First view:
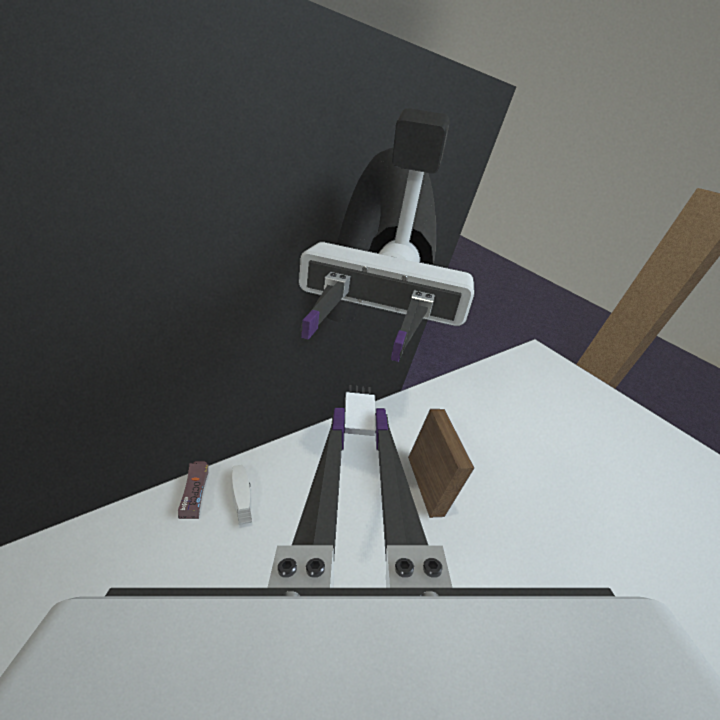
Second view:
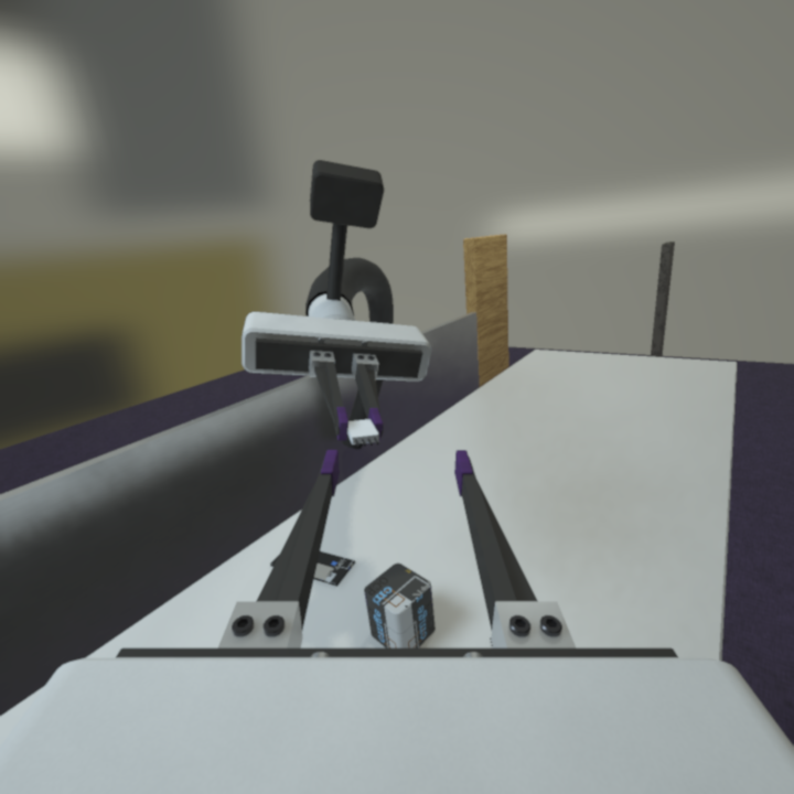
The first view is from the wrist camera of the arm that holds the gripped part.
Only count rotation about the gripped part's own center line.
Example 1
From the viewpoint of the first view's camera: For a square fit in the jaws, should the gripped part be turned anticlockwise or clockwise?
anticlockwise

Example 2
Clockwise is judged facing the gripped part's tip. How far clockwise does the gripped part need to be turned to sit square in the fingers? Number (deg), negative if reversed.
8
